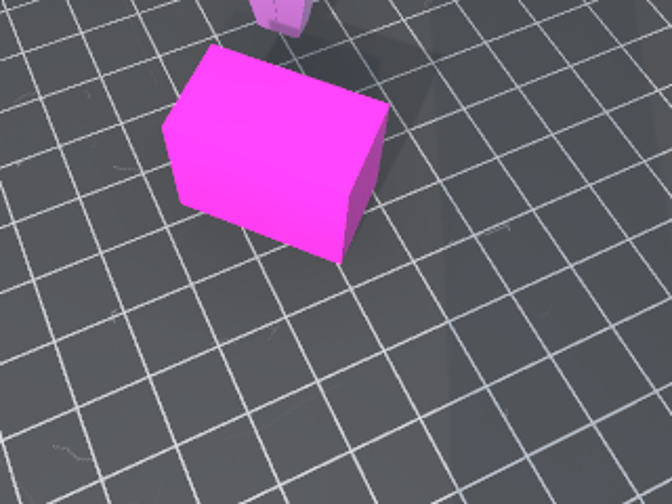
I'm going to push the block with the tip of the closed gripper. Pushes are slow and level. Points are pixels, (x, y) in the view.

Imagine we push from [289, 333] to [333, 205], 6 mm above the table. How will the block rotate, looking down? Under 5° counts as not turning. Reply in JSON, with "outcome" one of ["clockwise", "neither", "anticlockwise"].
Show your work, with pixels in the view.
In the view, it goes mostly up.
The center of mass is at [278, 157]. Projected to the push's height, it's at [278, 182].
The push's line passes right of the center of mass.
Pushing up, right of the center of mass, turns it counterclockwise.
Answer: {"outcome": "anticlockwise"}
